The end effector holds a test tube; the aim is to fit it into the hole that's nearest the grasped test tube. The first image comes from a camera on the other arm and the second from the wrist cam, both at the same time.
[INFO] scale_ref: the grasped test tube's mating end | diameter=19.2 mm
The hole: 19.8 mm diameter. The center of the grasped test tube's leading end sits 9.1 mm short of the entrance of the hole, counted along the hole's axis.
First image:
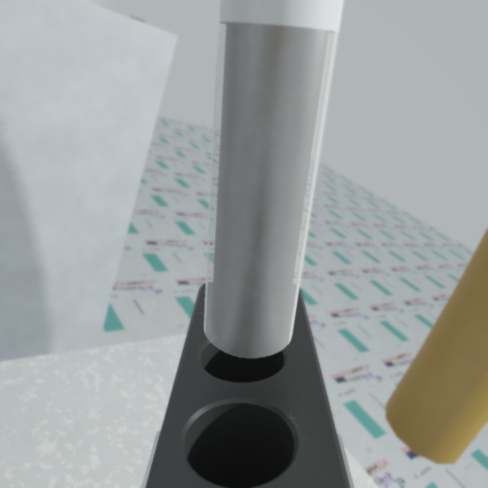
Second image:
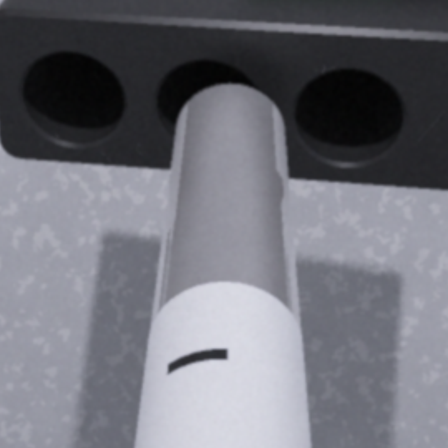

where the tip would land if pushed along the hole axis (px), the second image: (235, 105)
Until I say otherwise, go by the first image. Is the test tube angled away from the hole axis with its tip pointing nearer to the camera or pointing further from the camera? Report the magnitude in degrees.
6° further
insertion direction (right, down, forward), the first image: [0.00, 0.94, 0.34]
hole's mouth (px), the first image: (242, 354)
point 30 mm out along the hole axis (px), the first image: (242, 233)
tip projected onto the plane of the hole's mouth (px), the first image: (247, 367)
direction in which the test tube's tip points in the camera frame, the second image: [0.04, -0.38, 0.92]
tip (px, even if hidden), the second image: (230, 131)
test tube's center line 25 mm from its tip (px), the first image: (257, 226)
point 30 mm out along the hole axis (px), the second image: (184, 201)
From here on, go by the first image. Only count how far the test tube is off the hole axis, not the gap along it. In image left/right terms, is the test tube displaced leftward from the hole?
No
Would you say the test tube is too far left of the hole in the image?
No
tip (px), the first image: (247, 331)
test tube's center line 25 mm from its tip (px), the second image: (228, 203)
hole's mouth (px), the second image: (208, 109)
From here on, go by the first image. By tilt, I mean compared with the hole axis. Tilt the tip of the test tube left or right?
Right
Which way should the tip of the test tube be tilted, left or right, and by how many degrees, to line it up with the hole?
Right, 4 degrees
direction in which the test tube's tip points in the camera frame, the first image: [-0.08, 0.90, 0.42]
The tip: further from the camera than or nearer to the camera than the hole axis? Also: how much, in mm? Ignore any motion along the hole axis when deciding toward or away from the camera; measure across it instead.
5.1 mm nearer
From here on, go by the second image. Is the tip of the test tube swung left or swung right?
It's swung left.
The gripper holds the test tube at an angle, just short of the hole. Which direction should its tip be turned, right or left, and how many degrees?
Right, 5 degrees
